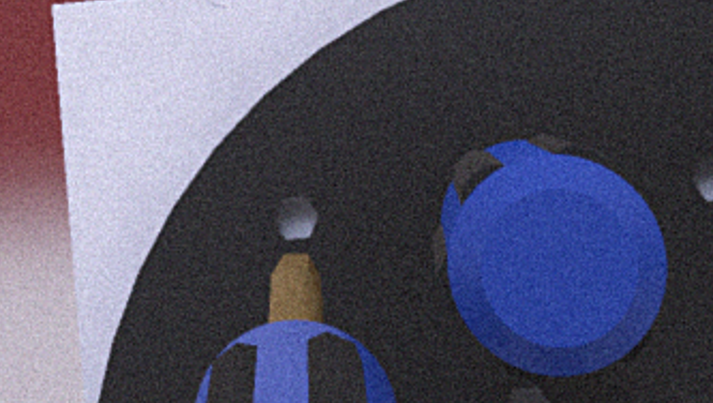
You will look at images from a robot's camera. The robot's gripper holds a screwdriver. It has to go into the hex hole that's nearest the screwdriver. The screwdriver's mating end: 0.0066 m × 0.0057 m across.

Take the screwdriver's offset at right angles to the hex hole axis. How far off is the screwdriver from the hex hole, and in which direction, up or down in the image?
5.1 mm down
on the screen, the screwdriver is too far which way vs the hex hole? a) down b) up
a
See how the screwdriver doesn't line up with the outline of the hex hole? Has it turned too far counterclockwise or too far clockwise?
clockwise
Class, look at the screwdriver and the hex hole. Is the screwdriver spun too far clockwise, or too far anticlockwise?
clockwise
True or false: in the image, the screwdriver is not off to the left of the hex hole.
True
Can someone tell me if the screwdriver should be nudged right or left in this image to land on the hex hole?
It should be nudged left.
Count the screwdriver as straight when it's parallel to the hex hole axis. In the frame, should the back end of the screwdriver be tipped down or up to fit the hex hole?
up
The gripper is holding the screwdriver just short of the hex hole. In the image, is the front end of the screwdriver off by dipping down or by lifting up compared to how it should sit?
up
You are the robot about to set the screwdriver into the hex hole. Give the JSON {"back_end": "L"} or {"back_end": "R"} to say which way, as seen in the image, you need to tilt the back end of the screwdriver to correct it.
{"back_end": "L"}
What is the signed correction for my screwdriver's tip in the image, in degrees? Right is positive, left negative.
4°
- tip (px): (295, 275)
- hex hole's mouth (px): (295, 218)
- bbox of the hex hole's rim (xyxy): [272, 196, 317, 239]
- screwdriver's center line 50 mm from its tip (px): (296, 384)
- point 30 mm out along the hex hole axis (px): (280, 232)
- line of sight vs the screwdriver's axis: 13 degrees
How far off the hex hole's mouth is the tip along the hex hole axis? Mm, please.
Can't tell exactly from nearly end-on: roughly 27 to 57 mm. A side view would settle it.
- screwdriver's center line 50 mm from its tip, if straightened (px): (264, 320)
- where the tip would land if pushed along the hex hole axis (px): (311, 251)
